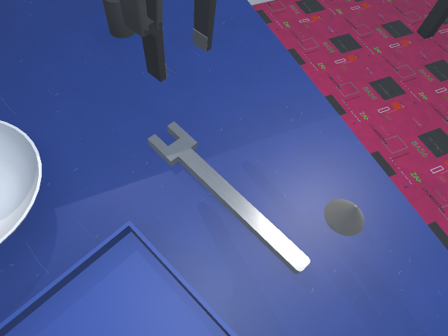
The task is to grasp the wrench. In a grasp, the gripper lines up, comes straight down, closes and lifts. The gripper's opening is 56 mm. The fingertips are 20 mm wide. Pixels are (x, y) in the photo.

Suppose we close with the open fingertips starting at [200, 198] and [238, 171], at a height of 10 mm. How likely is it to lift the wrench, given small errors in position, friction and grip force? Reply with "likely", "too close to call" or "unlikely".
too close to call
